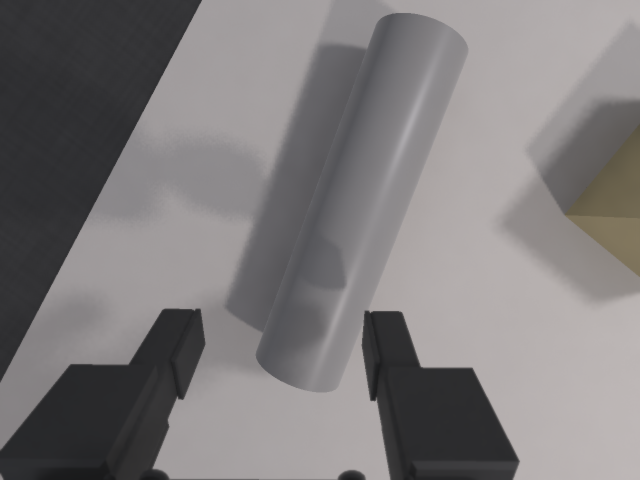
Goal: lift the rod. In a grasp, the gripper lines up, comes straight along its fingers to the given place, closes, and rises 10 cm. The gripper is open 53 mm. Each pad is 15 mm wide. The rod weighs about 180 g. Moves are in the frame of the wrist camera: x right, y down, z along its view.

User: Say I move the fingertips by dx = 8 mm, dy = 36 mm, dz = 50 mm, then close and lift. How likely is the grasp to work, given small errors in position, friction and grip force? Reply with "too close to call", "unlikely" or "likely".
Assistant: unlikely

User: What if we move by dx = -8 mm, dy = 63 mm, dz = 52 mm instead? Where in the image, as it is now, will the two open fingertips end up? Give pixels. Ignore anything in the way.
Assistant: (220, 434) and (333, 435)

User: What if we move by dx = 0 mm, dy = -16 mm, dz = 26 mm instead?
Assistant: (223, 271) and (355, 273)

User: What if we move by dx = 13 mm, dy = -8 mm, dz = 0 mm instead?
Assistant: (241, 302) and (400, 304)
